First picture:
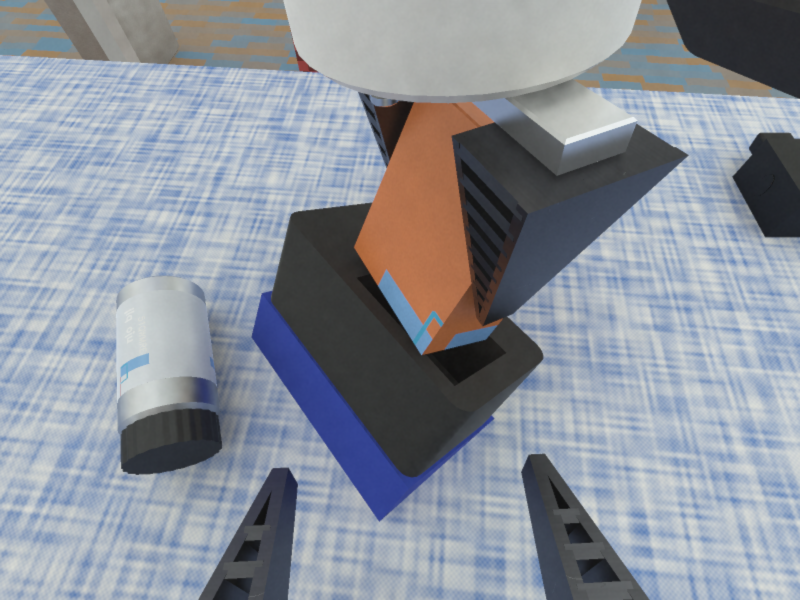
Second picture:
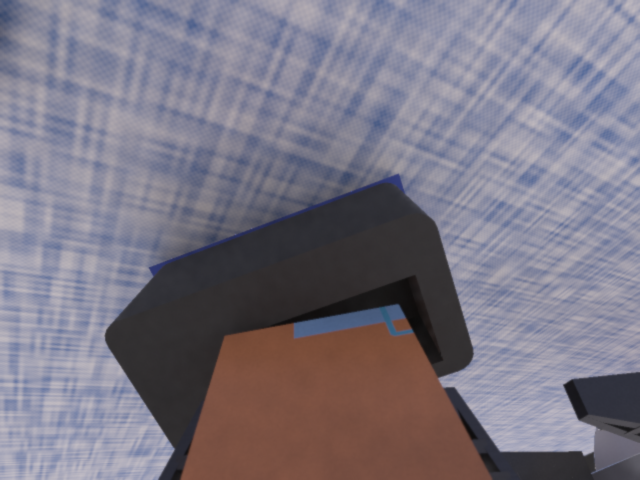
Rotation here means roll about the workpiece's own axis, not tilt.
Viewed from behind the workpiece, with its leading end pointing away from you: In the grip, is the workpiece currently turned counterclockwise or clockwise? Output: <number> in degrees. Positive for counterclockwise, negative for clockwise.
6.7
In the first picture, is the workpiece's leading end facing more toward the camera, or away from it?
Away
